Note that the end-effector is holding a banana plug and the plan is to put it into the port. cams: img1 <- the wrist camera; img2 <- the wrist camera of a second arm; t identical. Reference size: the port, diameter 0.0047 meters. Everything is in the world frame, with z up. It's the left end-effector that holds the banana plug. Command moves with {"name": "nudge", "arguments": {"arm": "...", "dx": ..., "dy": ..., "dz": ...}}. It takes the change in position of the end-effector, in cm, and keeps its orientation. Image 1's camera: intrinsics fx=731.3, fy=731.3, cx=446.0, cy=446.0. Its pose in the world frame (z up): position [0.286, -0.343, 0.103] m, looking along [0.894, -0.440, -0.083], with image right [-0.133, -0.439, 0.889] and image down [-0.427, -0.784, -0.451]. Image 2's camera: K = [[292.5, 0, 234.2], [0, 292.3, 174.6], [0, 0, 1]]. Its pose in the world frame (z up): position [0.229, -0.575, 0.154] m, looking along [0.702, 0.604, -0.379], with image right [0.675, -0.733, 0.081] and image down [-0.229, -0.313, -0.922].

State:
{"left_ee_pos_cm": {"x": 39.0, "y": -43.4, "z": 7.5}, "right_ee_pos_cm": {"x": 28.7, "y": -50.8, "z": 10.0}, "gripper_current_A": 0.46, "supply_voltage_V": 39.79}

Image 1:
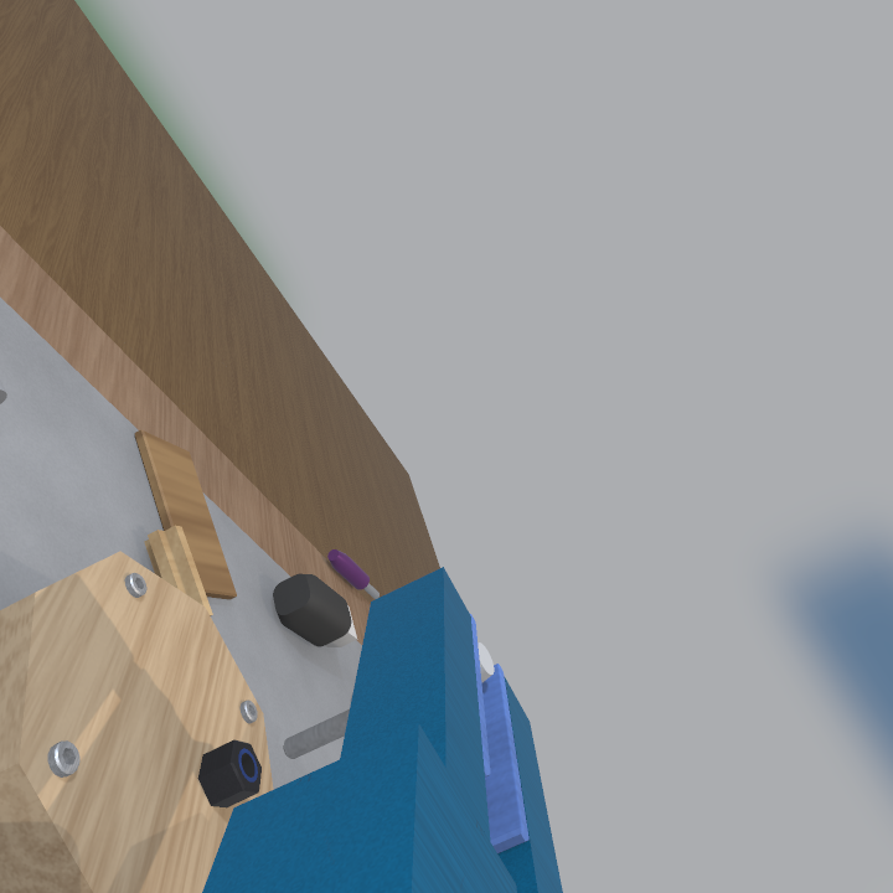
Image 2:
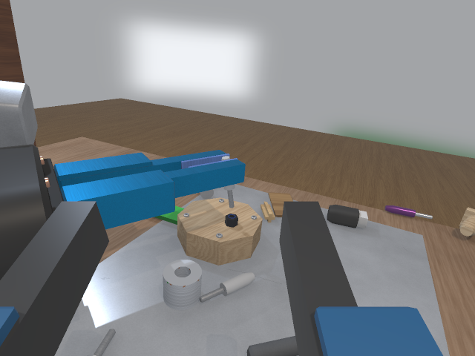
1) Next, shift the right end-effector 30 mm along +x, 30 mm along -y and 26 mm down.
{"name": "nudge", "arguments": {"arm": "right", "dx": 3.0, "dy": -3.0, "dz": -2.6}}
